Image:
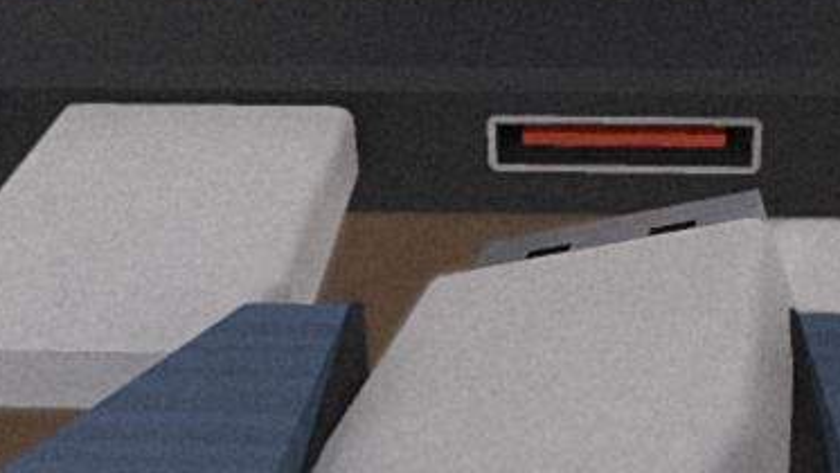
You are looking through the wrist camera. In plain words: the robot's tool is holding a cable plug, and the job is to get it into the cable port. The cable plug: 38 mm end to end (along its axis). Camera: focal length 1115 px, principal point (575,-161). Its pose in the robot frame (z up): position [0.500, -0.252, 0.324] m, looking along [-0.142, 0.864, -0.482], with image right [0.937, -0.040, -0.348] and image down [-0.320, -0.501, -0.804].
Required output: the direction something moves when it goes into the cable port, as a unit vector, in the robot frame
[0.00, 0.98, -0.19]

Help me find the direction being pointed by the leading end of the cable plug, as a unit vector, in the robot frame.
[0.11, 0.90, -0.43]

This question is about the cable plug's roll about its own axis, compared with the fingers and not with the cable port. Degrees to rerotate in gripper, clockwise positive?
+18°

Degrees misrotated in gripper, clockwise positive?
-18°

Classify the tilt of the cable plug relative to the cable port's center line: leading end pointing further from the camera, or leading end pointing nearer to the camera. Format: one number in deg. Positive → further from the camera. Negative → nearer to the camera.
+12

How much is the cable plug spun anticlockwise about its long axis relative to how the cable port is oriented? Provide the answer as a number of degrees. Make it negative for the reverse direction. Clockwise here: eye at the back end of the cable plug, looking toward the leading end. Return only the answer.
+19

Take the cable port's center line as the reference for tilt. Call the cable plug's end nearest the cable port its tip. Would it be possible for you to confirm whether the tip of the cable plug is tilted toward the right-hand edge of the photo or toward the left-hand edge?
It is tilted toward the right-hand edge.

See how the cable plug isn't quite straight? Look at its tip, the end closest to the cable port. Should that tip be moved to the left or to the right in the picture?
Left

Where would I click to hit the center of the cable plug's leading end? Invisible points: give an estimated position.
(626,239)

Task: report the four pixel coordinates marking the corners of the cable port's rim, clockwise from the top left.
(494,121), (754,124), (752,167), (496,164)

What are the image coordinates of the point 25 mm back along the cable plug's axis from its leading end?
(558,432)

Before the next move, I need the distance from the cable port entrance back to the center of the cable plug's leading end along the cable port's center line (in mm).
13.4 mm
